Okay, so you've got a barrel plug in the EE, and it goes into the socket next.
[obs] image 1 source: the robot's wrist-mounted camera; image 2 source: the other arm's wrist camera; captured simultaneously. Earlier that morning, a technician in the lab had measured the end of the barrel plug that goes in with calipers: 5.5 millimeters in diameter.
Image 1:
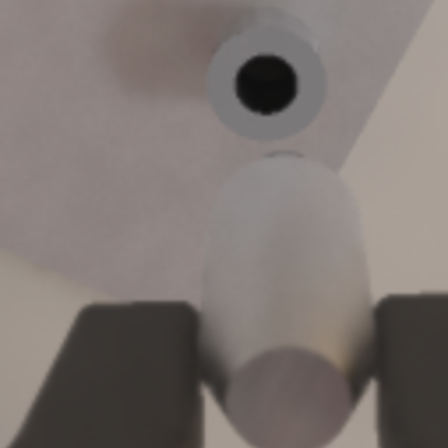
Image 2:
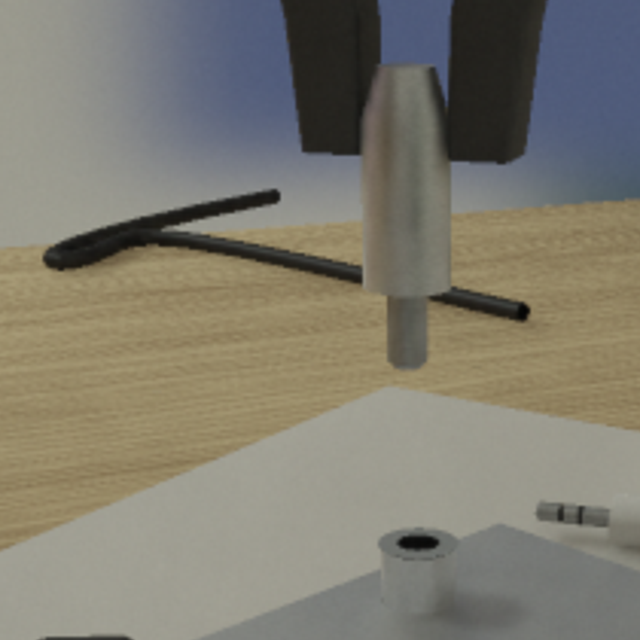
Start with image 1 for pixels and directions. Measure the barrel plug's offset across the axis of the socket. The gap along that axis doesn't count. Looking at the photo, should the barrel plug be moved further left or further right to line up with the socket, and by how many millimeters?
Further left, 1.5 mm
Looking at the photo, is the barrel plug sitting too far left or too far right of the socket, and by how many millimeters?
Too far right, 1.5 mm
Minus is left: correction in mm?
-1.5 mm
